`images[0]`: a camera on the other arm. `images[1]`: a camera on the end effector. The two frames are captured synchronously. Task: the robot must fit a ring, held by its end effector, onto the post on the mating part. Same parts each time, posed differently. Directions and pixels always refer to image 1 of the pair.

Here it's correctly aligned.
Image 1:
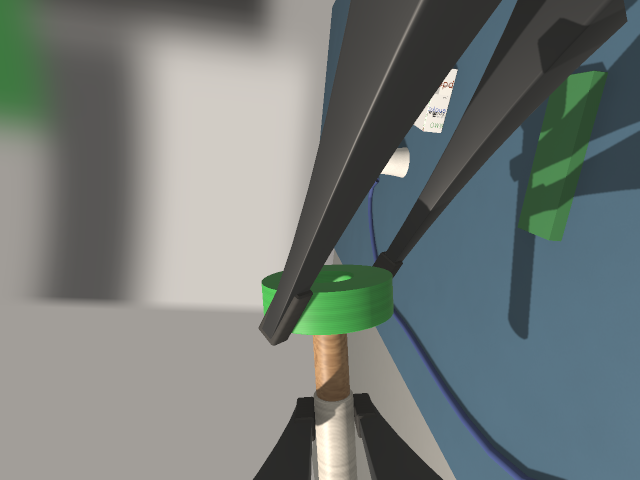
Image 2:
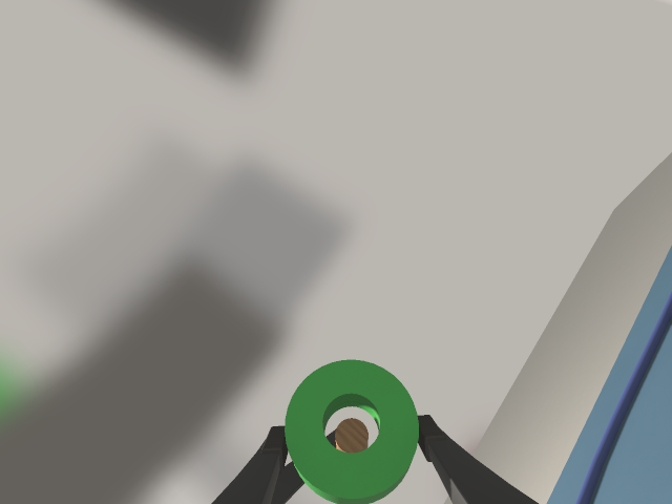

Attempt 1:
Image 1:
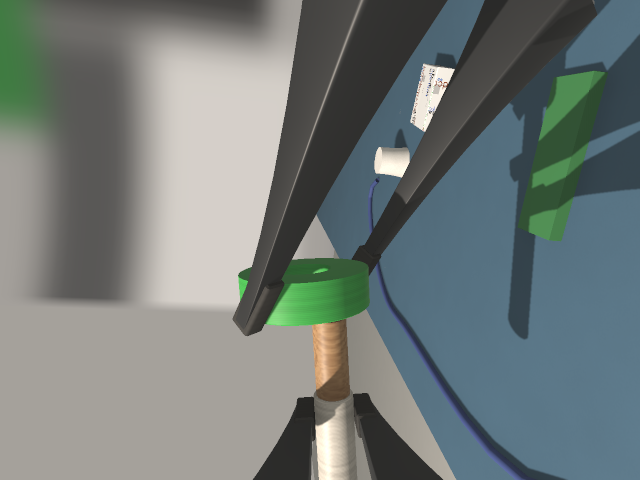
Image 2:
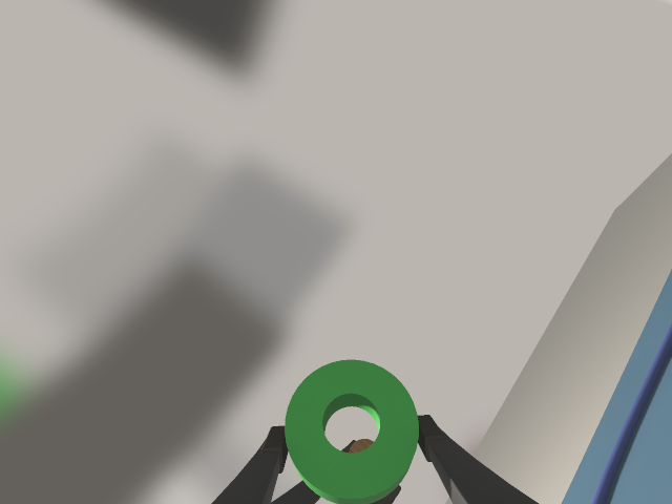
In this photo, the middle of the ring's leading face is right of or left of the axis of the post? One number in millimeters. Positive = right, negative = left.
-7
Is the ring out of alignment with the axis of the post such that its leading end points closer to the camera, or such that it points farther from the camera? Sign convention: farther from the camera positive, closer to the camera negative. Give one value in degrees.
0
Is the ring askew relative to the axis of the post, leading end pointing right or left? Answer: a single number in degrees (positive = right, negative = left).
0
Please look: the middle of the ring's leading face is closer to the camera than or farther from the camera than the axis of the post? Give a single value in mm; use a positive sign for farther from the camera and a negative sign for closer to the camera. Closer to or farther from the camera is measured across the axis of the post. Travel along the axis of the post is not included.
1
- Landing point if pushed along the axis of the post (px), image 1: [306, 317]

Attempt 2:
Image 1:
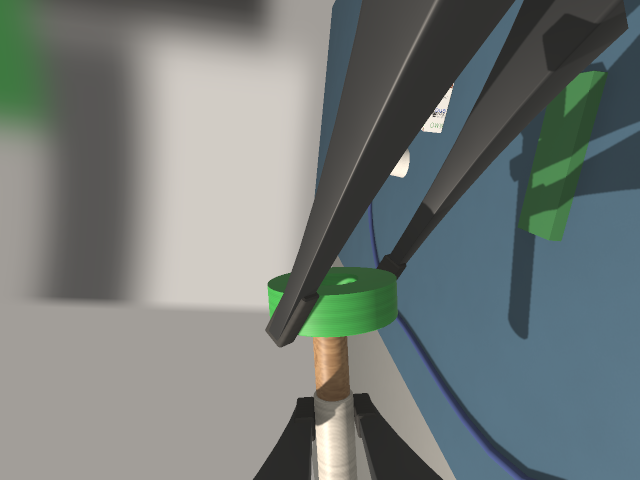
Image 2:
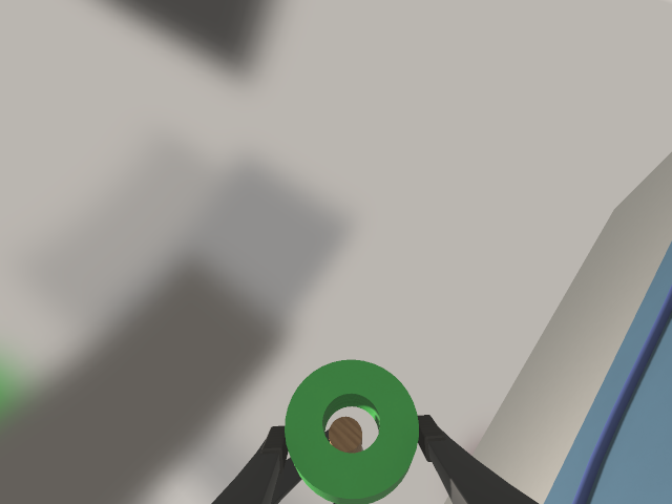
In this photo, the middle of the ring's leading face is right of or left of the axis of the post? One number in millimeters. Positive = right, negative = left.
2
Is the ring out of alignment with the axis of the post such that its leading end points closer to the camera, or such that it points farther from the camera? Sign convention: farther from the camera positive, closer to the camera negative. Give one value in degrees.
0
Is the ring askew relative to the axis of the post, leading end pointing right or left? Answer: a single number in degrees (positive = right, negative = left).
0
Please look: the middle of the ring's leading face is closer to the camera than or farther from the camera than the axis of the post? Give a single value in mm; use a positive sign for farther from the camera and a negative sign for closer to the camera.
1
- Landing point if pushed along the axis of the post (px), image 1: [333, 315]
